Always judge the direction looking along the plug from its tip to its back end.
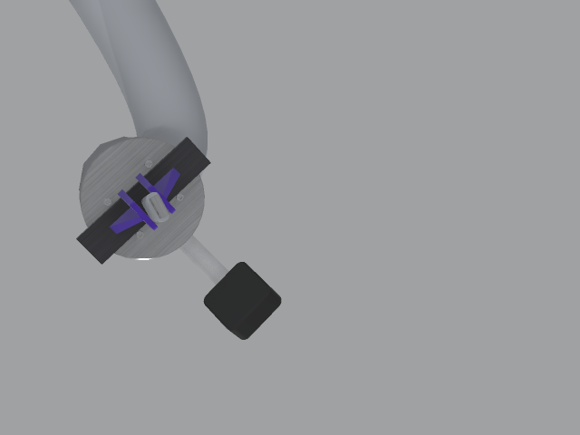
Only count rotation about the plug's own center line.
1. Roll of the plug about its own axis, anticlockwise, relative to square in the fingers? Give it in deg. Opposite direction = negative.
-15

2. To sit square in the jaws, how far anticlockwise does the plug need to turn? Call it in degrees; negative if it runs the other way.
15
